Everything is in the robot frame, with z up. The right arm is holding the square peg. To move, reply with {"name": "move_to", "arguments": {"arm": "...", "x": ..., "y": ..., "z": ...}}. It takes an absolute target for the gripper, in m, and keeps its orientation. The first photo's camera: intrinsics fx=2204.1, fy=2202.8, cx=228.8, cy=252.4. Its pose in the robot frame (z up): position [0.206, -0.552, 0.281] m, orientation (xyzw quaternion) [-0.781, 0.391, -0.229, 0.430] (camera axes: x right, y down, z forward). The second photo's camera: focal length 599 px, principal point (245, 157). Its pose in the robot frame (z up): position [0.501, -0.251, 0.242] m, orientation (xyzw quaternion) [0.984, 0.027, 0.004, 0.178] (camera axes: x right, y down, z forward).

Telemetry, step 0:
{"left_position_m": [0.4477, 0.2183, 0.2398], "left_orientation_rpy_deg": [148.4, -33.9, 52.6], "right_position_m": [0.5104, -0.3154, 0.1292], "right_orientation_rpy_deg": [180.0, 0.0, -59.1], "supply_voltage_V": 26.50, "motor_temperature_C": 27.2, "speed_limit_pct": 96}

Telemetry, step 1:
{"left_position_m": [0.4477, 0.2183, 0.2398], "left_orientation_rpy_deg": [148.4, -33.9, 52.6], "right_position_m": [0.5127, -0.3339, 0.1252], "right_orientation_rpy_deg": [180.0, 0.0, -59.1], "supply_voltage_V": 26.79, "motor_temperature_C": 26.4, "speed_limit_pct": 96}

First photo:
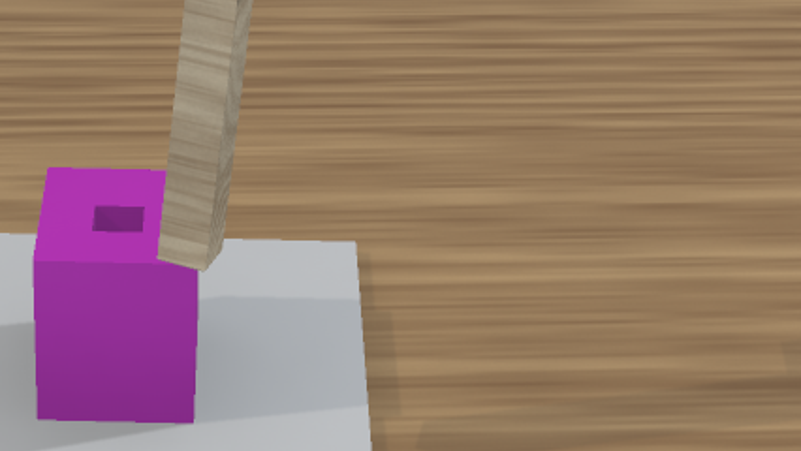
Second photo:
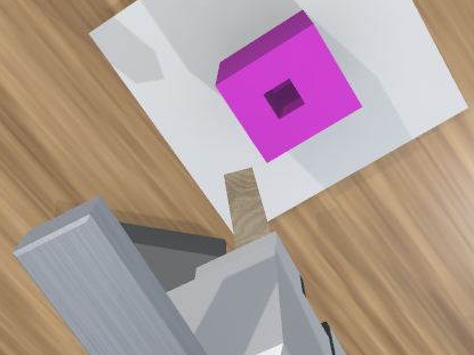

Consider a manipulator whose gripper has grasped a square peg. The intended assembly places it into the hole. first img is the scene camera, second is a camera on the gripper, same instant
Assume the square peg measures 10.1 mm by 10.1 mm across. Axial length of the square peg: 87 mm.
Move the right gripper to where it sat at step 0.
{"name": "move_to", "arguments": {"arm": "right", "x": 0.5104, "y": -0.3154, "z": 0.1292}}
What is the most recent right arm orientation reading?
[180.0, 0.0, -59.1]
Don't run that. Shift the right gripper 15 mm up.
{"name": "move_to", "arguments": {"arm": "right", "x": 0.5127, "y": -0.3339, "z": 0.1402}}
